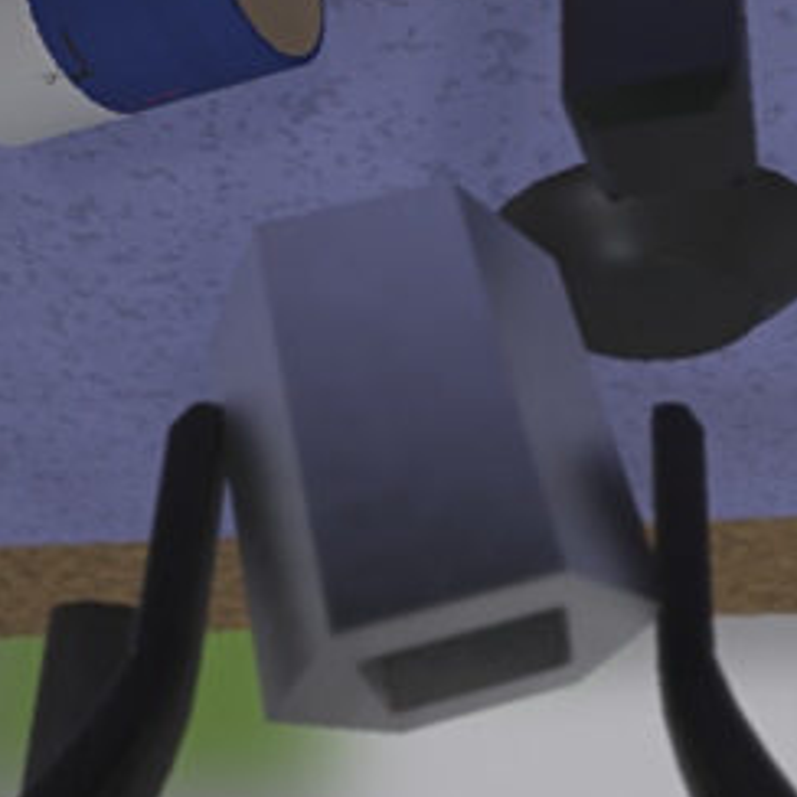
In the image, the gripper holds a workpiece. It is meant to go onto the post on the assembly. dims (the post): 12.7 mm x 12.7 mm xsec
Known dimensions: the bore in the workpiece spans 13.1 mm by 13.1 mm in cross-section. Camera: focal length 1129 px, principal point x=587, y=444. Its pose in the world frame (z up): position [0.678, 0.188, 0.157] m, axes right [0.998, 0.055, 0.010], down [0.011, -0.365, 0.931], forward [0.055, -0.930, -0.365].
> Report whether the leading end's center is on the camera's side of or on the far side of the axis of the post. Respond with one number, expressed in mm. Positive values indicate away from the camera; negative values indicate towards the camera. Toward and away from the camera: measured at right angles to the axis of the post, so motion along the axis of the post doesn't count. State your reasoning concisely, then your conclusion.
Leading end at x=383, y=297, post at x=665, y=157
Gap along the axis ≈ 7.2 mm
Pushed straight on, it lands at x=388, y=216
Its miss has a component of 66.0 px away from the camera
Scale that way ≈ 7.64 px/mm
Offset = 66.0 / 7.64 = 8.6 mm
So: 8.6
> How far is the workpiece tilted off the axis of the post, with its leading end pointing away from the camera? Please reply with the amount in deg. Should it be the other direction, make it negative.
7
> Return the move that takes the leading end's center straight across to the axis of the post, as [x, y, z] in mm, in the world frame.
[20.8, 8.5, 0.0]
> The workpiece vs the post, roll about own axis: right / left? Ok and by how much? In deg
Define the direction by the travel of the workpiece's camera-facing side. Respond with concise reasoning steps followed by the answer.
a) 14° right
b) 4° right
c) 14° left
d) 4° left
Across its leading end, its midline runs from x=217, y=337 to x=543, y=259
Matched to the post, that would run from x=233, y=357 to x=536, y=236
So it's rolled about 14° right
So: a
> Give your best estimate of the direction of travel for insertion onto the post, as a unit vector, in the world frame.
[0.00, 0.00, -1.00]
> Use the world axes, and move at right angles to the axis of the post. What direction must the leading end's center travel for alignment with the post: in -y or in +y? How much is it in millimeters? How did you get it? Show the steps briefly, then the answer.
Move right ≈ 20.7 mm, along [1.00, -0.01, 0.00]
Move away from the camera ≈ -8.6 mm, along [-0.01, -1.00, 0.00]
y: 20.7 × -0.01 + -8.6 × -1.0 = 8.4 mm
So: +y, 8.4 mm
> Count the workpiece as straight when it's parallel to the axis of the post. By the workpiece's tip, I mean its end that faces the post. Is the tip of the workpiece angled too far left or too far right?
Too far left
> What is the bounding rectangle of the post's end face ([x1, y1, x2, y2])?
[577, 100, 745, 207]
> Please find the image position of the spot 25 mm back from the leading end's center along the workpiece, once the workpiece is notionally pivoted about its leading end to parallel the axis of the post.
x=362, y=623
